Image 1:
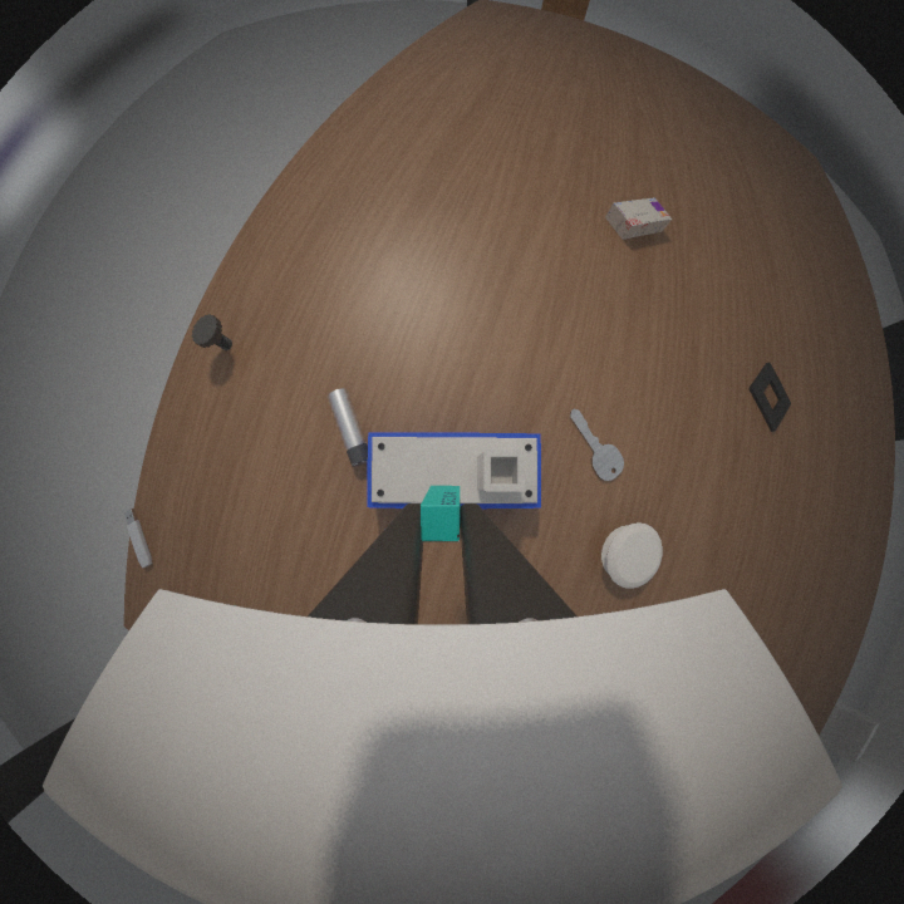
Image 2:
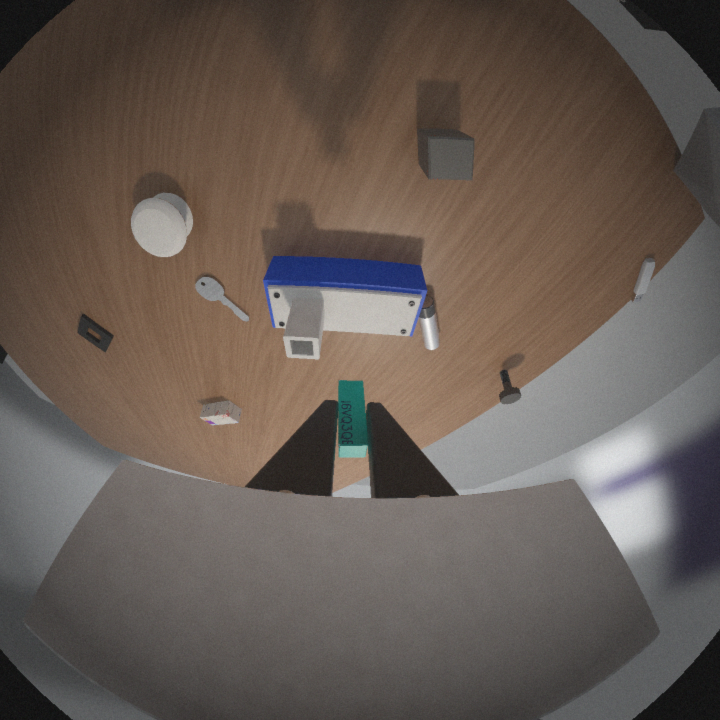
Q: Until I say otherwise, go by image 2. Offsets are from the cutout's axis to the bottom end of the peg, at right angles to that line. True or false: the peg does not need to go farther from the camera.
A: False
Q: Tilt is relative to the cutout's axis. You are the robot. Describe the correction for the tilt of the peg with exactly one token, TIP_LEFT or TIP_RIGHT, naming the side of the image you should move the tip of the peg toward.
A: TIP_RIGHT
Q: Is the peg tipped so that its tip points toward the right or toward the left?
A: Its tip points toward the left.
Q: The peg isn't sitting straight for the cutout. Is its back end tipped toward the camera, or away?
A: Toward
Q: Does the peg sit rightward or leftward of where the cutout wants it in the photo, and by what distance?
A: Rightward, 27.0 mm
